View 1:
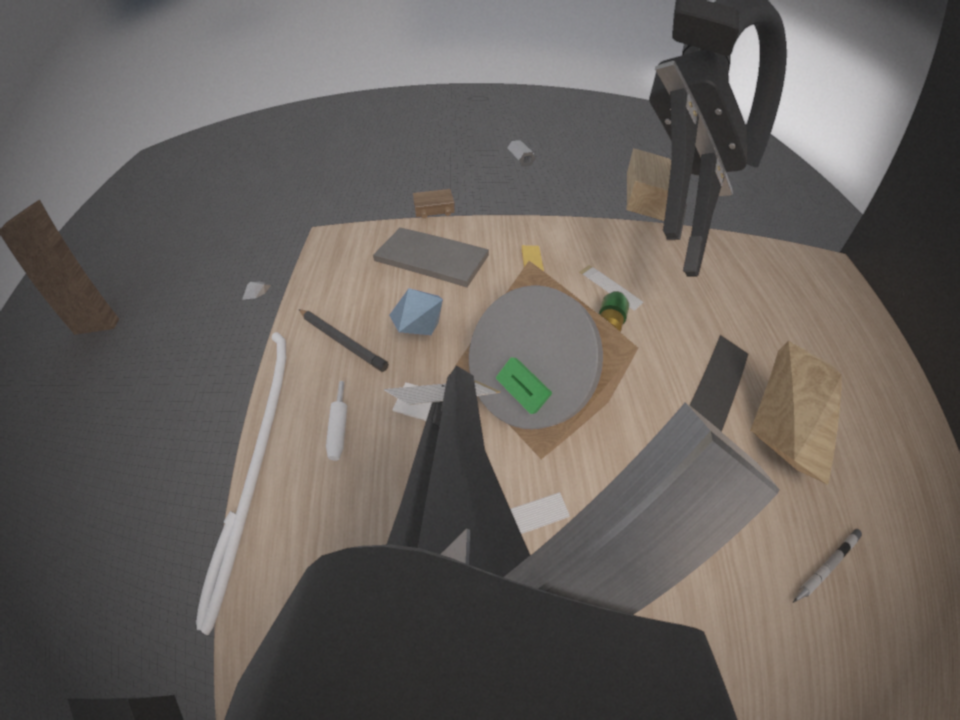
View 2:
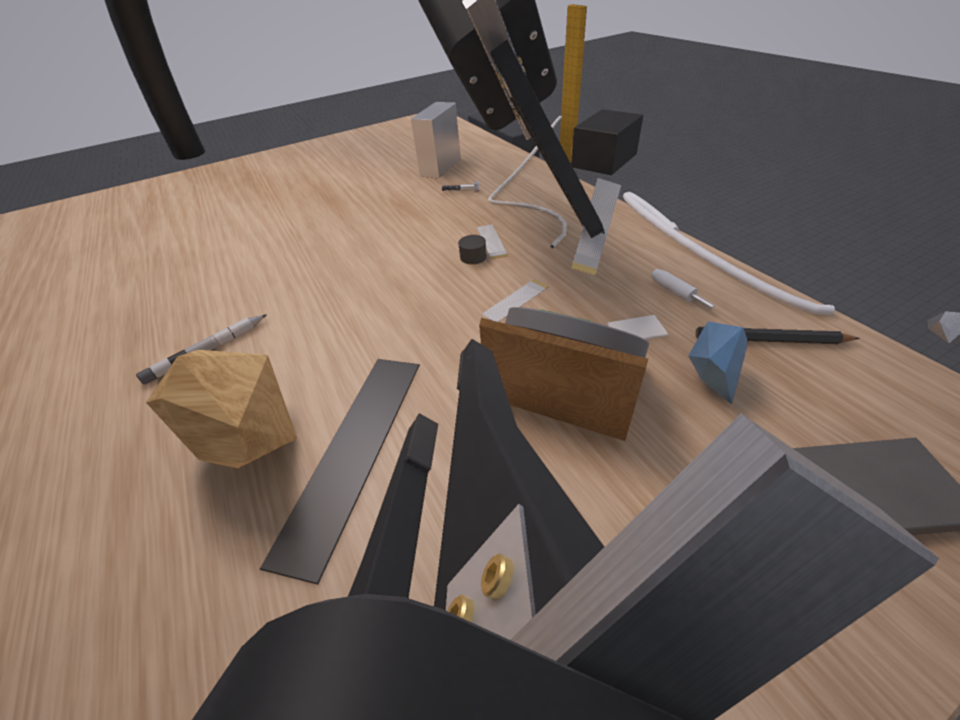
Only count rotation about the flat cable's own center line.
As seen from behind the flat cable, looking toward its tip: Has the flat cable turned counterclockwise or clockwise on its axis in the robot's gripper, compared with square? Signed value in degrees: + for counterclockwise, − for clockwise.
+21

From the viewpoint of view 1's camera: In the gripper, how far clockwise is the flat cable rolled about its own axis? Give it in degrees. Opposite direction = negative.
-21

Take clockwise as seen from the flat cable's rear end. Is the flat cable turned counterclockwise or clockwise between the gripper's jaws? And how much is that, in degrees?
counterclockwise, 21 deg
